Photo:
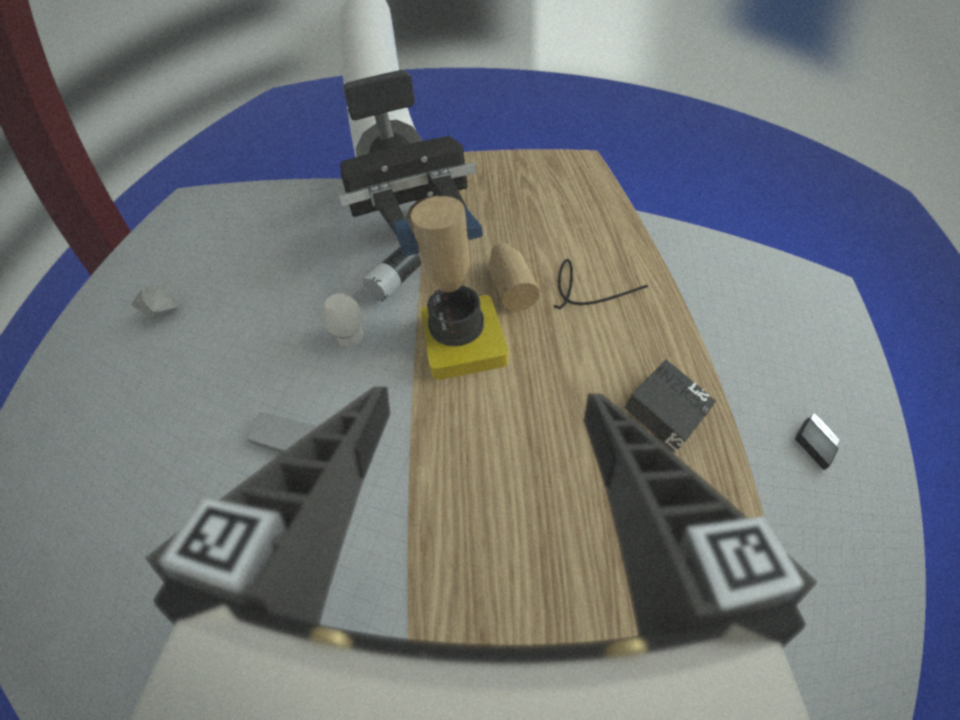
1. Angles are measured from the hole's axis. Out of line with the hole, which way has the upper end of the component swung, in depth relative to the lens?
Toward the lens

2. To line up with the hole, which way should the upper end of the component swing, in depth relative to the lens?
Away from the lens

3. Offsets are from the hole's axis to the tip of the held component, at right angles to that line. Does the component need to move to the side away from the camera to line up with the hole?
No

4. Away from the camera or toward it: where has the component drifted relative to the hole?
Away from it

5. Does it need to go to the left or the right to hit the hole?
right
